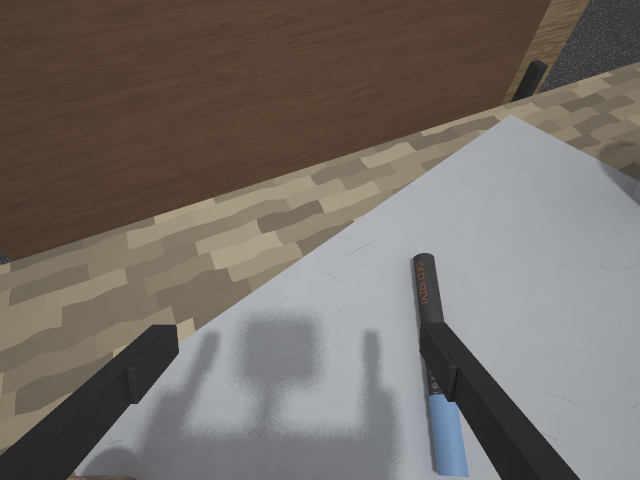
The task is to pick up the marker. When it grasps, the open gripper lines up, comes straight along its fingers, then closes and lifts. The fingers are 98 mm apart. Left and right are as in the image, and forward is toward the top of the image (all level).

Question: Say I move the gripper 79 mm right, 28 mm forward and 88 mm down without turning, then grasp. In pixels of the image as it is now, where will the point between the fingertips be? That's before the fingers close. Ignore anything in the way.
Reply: [426, 338]

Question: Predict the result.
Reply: It's held firmly, and lifts cleanly.

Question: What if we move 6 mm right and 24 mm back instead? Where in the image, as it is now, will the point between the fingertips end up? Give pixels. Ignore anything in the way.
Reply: [313, 404]

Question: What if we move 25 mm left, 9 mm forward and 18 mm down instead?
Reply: [247, 331]

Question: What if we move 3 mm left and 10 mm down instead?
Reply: [292, 344]

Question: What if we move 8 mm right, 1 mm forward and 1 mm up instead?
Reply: [319, 334]
